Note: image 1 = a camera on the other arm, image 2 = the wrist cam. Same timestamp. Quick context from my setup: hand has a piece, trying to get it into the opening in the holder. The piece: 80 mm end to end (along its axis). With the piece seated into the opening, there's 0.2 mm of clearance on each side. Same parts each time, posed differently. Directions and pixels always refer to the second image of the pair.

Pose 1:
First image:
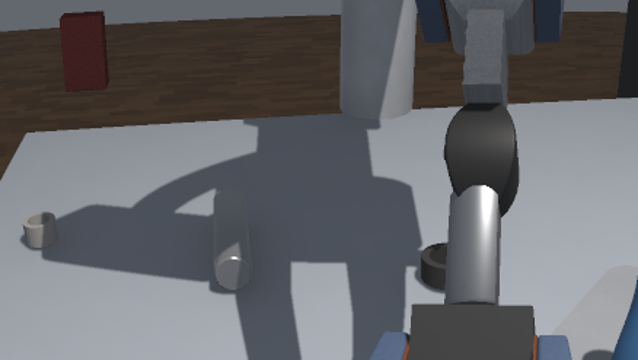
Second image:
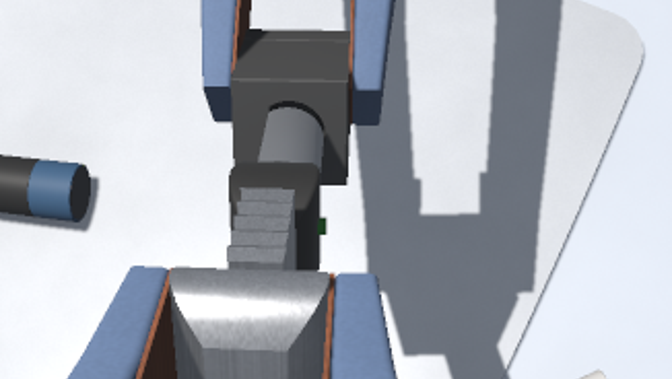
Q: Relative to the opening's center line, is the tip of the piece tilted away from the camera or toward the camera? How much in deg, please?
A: 0.0°

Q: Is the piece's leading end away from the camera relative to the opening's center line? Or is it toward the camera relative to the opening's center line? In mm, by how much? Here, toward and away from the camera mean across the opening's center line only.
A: 0.0 mm

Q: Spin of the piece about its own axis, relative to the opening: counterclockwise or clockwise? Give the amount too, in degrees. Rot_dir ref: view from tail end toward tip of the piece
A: 0.0°

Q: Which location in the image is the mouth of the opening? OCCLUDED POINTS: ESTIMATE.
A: [289, 133]

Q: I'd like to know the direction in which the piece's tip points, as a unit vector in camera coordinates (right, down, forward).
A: [0.01, -0.31, 0.95]

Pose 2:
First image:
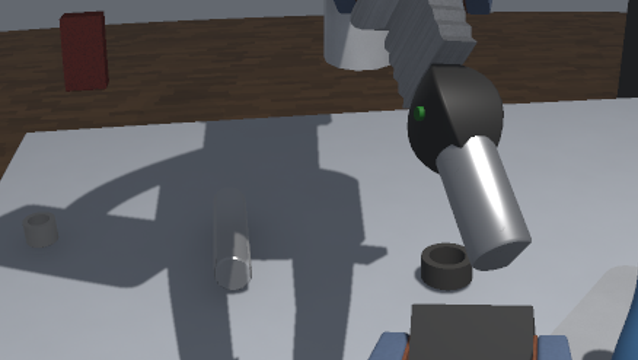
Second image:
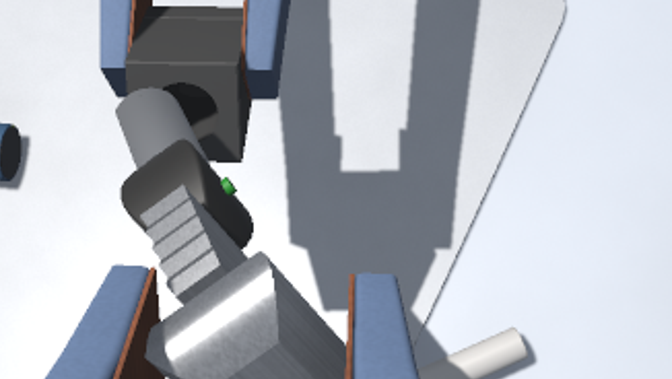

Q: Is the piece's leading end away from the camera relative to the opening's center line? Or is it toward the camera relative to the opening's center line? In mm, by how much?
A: toward, 3.0 mm

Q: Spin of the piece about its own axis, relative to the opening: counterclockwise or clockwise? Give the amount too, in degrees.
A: counterclockwise, 31.3°

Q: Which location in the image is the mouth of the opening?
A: [183, 113]

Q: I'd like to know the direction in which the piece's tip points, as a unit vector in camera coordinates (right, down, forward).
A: [-0.36, -0.37, 0.86]

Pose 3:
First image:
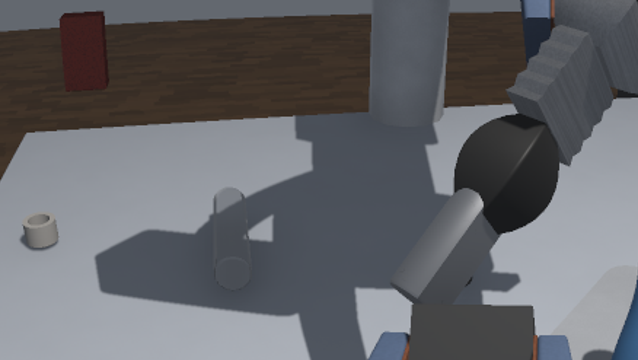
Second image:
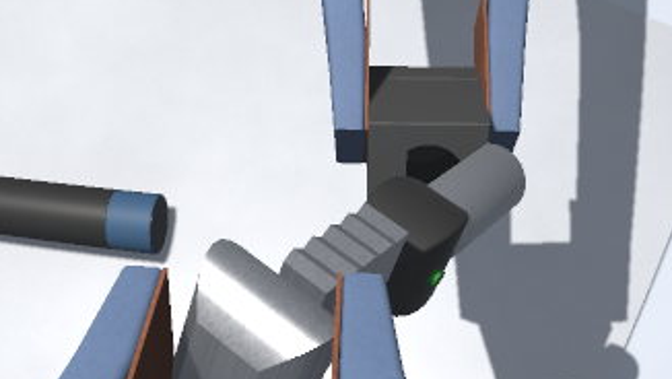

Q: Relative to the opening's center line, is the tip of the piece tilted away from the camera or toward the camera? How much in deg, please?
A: away, 9.0°

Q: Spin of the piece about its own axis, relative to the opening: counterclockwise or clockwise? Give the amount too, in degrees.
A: clockwise, 19.6°

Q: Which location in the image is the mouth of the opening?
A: [427, 178]

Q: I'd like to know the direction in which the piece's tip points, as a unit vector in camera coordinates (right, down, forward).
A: [0.55, -0.22, 0.81]
